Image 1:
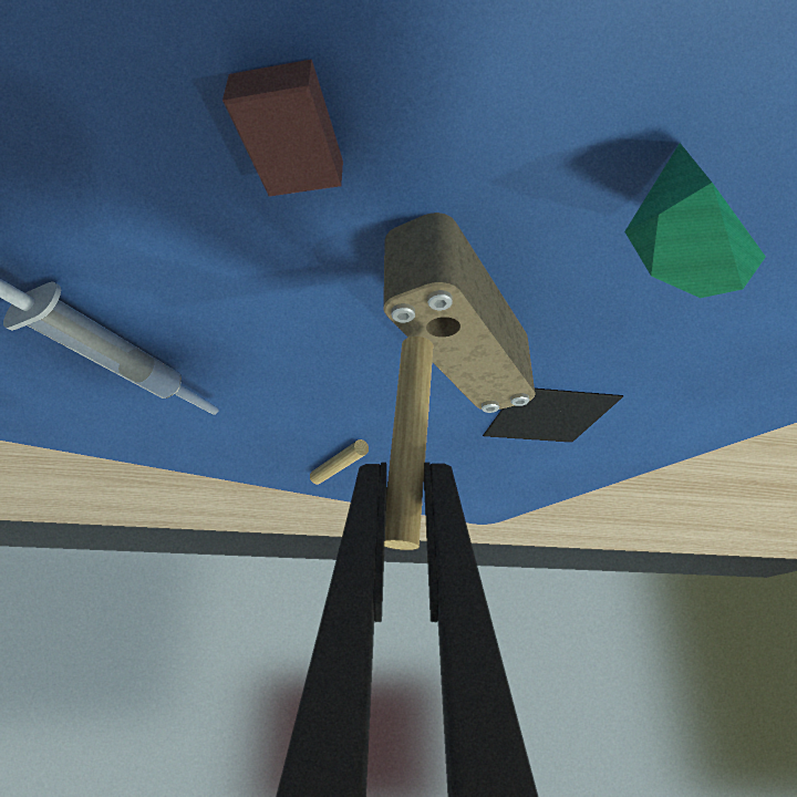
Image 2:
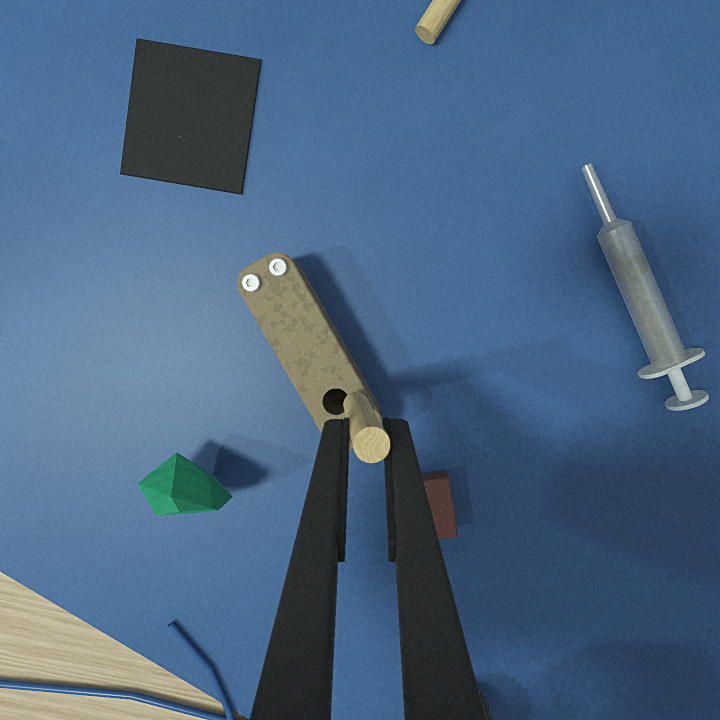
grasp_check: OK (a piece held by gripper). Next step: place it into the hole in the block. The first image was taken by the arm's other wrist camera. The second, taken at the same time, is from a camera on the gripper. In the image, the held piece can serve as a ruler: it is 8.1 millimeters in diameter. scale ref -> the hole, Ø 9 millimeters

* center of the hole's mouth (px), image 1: [443, 327]
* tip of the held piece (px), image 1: [417, 345]
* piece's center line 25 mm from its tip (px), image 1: [409, 433]
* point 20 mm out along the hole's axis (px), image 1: [446, 394]
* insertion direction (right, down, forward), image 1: [0.00, -0.88, 0.47]
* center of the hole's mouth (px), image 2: [335, 401]
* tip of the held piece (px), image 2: [356, 404]
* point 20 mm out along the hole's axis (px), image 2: [331, 413]
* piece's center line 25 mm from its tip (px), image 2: [362, 420]
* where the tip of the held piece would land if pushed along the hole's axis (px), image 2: [356, 401]
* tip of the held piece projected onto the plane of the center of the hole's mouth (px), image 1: [417, 327]
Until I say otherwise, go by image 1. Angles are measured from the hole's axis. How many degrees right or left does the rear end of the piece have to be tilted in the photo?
5° right.
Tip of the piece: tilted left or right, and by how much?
Right by 5°
